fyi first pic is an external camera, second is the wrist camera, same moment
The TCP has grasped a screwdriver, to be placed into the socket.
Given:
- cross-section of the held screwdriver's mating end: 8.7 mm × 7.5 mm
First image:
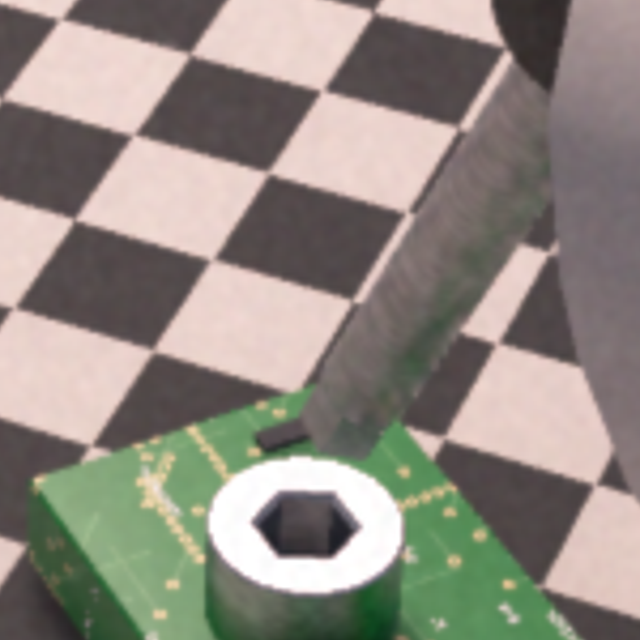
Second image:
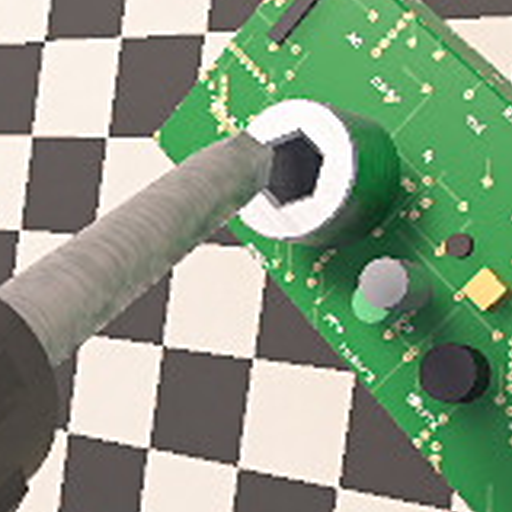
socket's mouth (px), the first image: (306, 524)
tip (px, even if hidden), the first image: (342, 422)
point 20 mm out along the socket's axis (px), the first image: (314, 369)
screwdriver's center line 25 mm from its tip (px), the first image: (408, 320)
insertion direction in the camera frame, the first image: [0.04, 0.79, 0.61]
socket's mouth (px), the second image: (288, 169)
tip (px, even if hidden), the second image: (241, 163)
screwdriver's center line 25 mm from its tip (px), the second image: (181, 209)
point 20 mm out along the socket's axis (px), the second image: (198, 148)
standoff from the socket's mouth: 15.8 mm
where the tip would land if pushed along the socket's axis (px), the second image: (310, 179)
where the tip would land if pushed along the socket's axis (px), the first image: (335, 543)
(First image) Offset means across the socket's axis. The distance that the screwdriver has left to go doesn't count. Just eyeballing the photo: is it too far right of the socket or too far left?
It's too far right.
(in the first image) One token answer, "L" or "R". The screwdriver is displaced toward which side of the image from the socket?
R
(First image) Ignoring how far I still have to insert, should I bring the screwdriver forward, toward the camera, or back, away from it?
I should bring it back.
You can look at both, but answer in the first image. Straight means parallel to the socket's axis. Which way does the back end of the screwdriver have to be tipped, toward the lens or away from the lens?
Away from the lens
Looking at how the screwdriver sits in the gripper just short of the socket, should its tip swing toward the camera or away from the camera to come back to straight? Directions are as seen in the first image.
Its tip should swing 25° toward the camera.
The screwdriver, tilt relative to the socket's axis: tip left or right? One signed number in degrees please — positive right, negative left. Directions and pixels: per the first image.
-12
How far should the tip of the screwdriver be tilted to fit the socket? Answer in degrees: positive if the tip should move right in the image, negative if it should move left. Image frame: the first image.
+12°
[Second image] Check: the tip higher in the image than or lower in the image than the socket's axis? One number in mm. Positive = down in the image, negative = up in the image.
0.6
